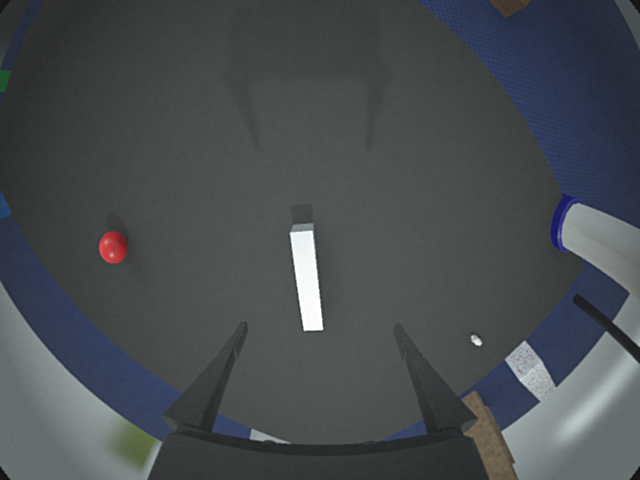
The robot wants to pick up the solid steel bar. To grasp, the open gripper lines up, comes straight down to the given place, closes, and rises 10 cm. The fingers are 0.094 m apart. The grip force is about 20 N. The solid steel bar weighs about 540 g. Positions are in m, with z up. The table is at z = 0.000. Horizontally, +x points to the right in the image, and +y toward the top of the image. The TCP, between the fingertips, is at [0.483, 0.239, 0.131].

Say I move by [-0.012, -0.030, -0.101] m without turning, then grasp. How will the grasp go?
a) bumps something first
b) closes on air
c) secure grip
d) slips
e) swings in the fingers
b
